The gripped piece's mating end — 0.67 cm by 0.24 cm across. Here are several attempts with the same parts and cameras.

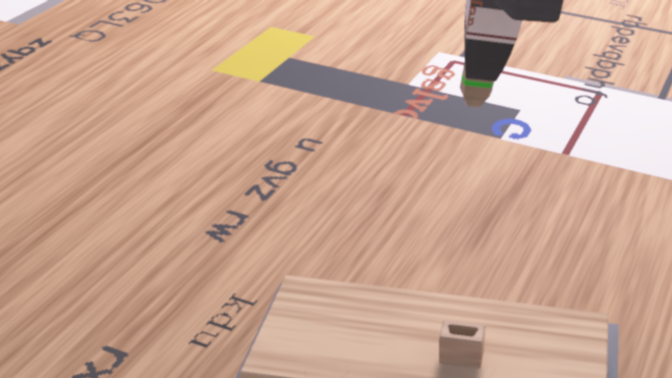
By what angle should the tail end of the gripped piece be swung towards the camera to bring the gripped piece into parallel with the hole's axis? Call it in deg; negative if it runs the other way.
-10.8
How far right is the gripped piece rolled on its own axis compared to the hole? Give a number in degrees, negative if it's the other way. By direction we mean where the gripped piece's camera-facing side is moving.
10.1
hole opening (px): (462, 330)

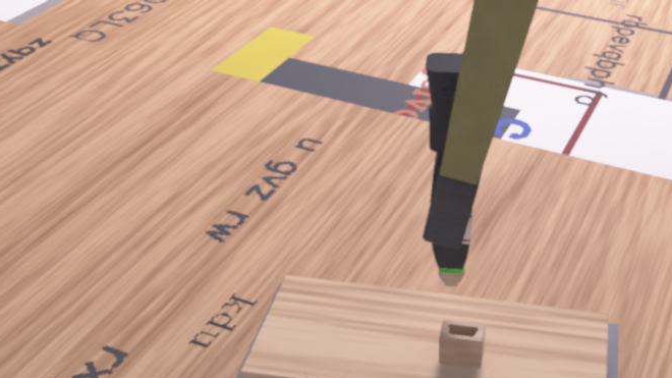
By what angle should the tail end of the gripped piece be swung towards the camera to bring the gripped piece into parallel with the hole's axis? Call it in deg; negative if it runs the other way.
-4.1
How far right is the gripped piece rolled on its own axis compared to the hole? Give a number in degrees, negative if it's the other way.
6.1
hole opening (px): (462, 330)

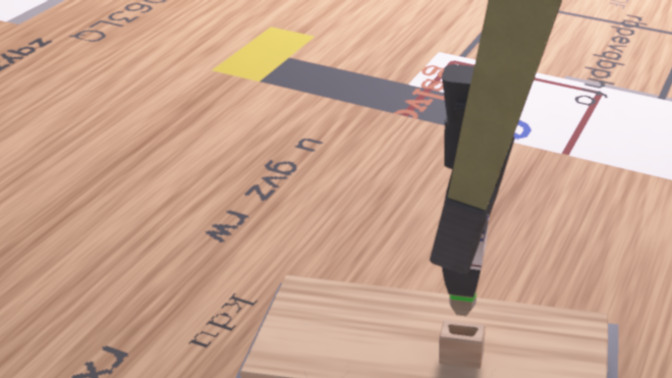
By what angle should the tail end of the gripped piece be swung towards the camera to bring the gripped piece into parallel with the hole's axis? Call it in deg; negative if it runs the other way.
0.1
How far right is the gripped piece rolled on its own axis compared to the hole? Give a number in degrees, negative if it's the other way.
0.0
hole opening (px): (462, 330)

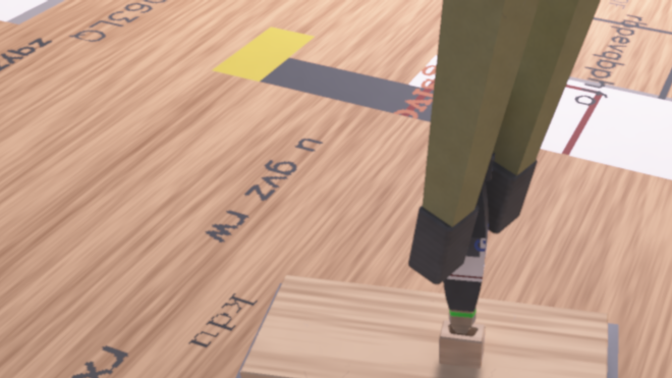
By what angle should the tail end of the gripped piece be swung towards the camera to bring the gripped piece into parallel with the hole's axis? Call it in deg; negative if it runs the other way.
6.3
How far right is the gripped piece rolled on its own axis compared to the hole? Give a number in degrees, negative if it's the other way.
2.6
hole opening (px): (462, 330)

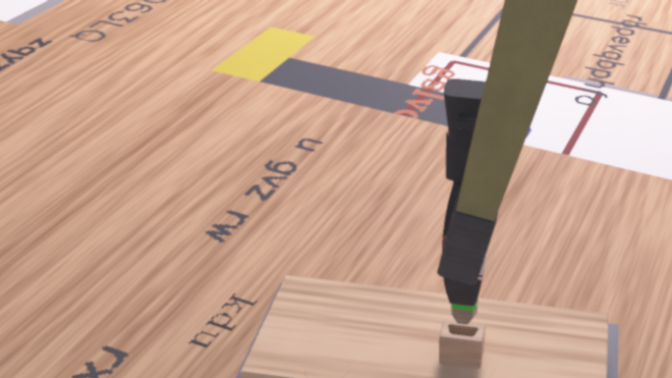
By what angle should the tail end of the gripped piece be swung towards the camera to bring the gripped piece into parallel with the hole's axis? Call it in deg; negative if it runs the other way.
0.0
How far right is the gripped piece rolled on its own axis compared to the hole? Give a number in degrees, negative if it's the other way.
0.0
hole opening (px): (462, 330)

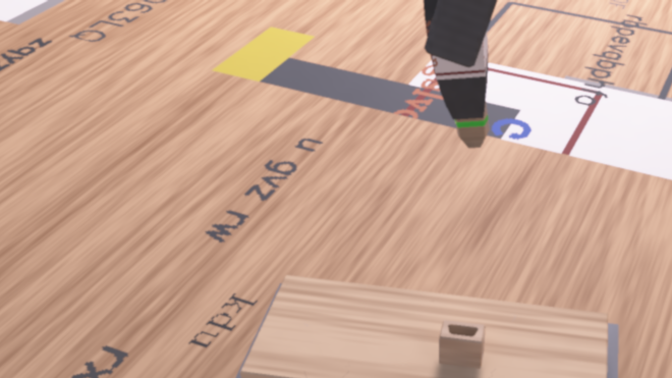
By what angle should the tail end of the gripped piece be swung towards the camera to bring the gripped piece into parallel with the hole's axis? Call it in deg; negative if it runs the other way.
-4.7
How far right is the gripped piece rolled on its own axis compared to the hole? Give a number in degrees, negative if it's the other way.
3.5
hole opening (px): (462, 330)

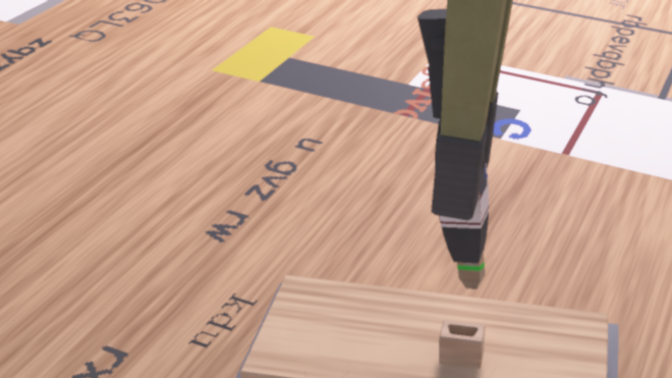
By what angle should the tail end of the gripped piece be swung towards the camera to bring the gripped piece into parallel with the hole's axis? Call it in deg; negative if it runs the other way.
9.3
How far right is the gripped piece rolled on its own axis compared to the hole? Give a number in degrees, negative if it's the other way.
-5.3
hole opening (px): (462, 330)

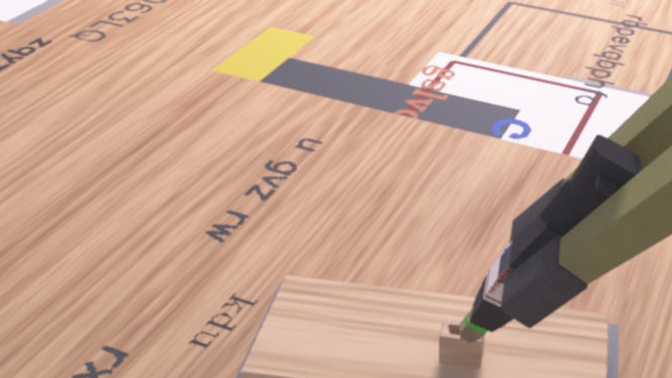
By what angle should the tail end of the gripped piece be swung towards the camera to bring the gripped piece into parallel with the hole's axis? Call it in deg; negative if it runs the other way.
-4.6
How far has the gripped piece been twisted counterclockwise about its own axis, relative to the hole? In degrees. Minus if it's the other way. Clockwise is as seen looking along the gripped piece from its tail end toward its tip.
1.3
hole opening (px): (462, 330)
